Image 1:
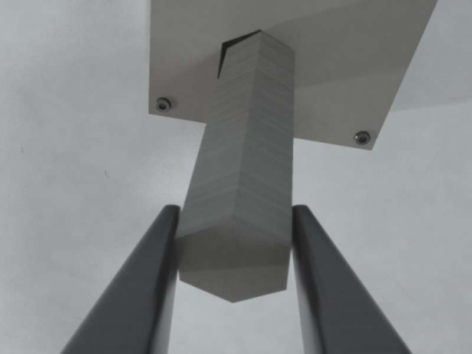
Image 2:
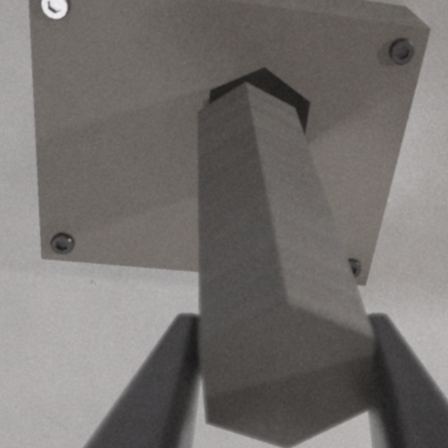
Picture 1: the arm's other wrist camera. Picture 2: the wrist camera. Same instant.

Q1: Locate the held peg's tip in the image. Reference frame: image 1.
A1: (260, 68)
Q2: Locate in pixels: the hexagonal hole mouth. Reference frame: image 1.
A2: (253, 66)
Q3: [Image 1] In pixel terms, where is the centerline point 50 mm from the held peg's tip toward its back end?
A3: (247, 161)
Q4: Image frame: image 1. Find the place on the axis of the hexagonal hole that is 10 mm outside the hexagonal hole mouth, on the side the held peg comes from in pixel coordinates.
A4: (251, 81)
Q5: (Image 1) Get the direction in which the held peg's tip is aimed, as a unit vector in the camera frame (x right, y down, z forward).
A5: [0.11, -0.64, 0.76]
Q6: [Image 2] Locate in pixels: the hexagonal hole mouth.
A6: (257, 124)
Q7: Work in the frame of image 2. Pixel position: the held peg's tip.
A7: (247, 136)
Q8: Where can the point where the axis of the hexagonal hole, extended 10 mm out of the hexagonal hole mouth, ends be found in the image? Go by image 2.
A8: (259, 140)
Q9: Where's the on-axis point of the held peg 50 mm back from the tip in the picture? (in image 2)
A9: (266, 250)
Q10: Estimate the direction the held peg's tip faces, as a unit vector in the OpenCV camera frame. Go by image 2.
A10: [-0.11, -0.55, 0.83]
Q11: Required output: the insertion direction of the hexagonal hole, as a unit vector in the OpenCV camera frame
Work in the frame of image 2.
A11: [-0.07, -0.54, 0.84]
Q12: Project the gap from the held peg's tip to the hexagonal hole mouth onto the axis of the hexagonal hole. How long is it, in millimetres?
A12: 3.5 mm
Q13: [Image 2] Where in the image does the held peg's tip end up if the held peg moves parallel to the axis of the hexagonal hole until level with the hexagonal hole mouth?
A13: (246, 130)
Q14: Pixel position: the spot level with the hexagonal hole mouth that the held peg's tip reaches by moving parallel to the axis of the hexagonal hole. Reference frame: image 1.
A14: (260, 63)
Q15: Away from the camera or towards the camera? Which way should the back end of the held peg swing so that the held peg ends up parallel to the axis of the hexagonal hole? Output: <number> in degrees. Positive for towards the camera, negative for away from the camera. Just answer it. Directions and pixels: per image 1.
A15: -1
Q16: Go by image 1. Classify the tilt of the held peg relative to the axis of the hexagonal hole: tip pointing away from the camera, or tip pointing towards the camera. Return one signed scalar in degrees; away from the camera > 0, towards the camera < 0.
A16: 1
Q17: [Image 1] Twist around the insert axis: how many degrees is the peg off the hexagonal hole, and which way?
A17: 9°, counterclockwise
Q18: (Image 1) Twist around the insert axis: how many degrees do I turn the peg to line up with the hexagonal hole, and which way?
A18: 9°, clockwise
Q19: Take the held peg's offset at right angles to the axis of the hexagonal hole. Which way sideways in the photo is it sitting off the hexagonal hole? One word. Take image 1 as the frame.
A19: right
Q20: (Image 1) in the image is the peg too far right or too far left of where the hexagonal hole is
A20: too far right
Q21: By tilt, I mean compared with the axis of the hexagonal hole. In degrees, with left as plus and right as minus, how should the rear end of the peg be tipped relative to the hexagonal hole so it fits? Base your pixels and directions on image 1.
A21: -2°
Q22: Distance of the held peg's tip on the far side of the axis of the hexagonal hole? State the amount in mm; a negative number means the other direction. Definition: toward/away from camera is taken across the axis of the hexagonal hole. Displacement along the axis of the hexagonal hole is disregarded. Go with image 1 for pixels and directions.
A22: -1.7
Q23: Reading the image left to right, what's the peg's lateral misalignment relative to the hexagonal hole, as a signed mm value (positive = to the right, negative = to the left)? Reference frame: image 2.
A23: -2.5 mm
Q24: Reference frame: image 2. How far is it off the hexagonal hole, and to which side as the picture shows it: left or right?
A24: 2.5 mm to the left
